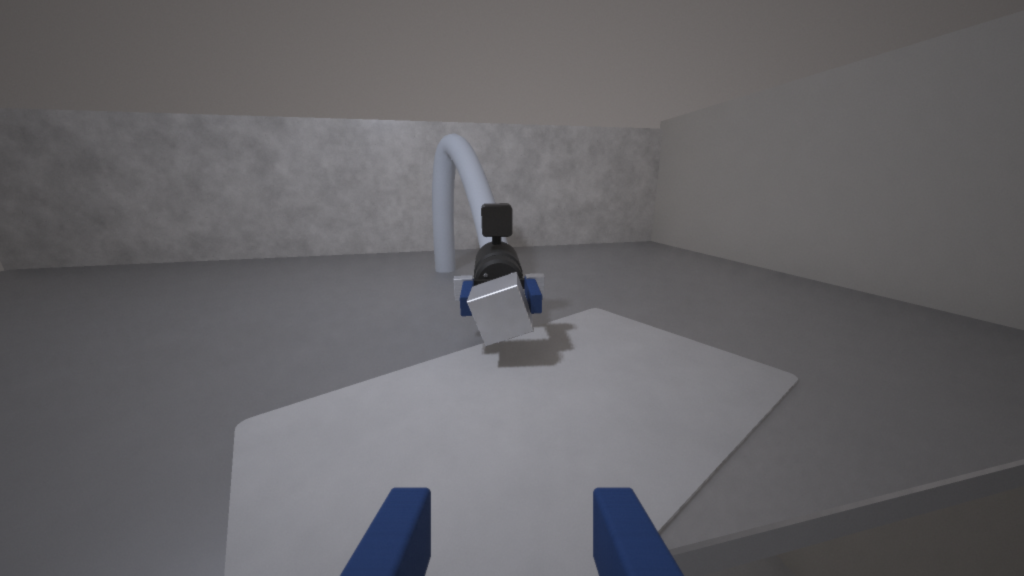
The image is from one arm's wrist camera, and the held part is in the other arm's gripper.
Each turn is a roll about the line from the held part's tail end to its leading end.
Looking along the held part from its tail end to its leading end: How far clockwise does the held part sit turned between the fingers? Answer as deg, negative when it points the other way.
19
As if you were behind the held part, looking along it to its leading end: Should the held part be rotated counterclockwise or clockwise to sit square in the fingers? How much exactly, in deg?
19° counterclockwise
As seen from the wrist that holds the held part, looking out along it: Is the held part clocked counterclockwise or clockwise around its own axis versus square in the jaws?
Clockwise
